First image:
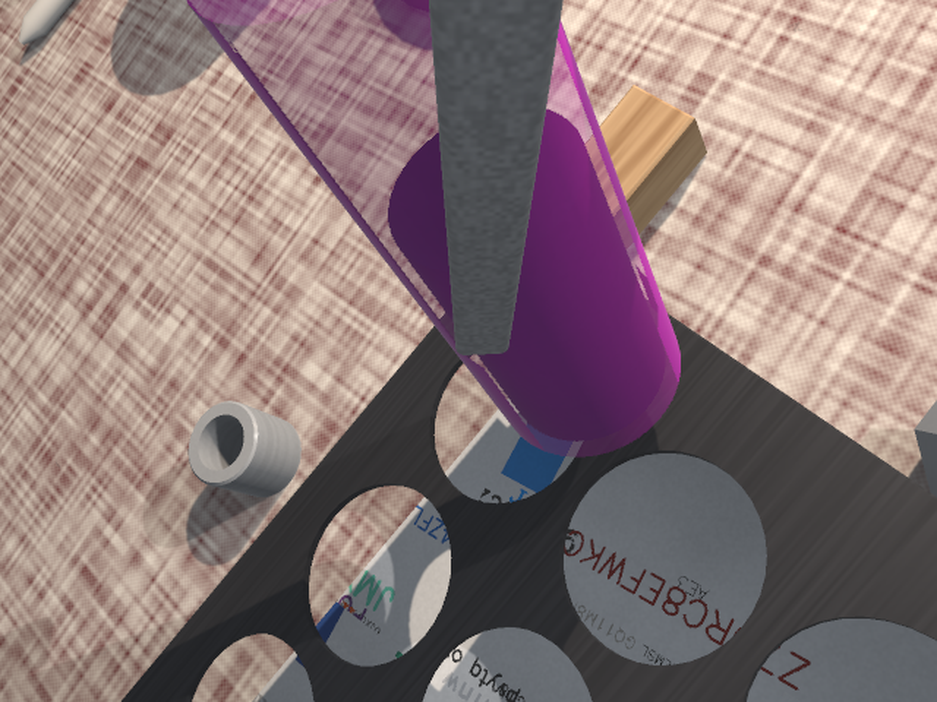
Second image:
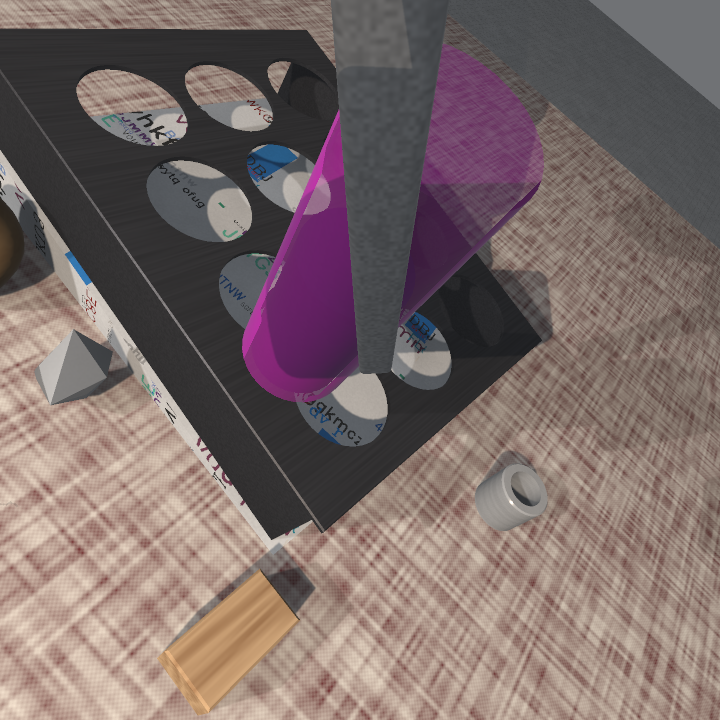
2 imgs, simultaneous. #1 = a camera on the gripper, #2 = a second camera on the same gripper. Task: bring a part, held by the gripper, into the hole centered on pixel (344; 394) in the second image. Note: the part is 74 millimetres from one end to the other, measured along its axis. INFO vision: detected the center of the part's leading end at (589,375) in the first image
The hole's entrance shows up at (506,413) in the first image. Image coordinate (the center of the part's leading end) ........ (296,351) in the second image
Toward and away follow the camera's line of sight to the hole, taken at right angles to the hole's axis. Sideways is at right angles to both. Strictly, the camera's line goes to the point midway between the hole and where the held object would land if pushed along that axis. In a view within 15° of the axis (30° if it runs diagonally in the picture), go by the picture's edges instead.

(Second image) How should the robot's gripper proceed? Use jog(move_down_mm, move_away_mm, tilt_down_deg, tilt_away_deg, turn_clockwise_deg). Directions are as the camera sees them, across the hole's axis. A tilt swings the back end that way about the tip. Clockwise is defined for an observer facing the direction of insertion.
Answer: jog(16.4, 10.1, 2, 10, 0)

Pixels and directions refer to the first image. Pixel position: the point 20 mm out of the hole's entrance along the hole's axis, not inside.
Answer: (443,370)

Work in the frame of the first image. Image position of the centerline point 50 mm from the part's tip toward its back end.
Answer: (452,128)

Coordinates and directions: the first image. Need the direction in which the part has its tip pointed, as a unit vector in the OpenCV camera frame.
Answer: [0.37, 0.50, 0.78]

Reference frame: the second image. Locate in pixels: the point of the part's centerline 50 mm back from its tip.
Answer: (376,235)

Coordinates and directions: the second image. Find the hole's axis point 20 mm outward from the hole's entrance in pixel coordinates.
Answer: (382,362)

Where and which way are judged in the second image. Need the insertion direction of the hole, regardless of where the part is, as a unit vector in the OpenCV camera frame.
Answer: [-0.49, 0.42, 0.76]

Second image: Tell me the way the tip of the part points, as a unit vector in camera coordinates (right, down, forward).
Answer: [-0.37, 0.34, 0.86]

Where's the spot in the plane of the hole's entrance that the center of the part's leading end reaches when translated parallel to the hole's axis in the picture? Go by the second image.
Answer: (278,371)

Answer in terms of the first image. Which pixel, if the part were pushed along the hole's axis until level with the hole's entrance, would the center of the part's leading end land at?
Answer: (618,401)

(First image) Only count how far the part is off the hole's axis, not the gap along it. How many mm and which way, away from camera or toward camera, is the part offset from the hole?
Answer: 15 mm toward the camera.

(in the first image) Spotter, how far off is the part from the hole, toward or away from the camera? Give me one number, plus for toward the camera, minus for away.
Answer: +15 mm

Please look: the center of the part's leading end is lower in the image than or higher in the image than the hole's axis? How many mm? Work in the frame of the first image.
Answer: Higher, 12 mm

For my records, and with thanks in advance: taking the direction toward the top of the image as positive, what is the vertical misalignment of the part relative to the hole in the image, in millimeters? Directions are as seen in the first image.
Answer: +12 mm
